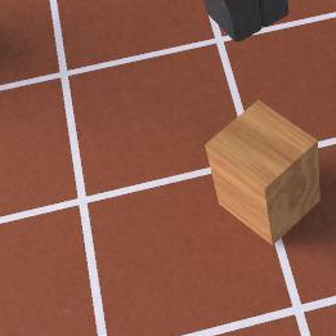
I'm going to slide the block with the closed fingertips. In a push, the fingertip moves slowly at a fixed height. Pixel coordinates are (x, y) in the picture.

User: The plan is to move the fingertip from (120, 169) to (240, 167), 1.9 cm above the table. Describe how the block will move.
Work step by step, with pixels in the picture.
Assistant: In the picture, it goes mostly right.
The center of mass is at (265, 174). Projected to the push's height, it's at (264, 166).
The push's line passes through the center of mass.
Pushing right, through the center of mass, slides it with almost no turn.
Answer: It slides along with almost no turn.
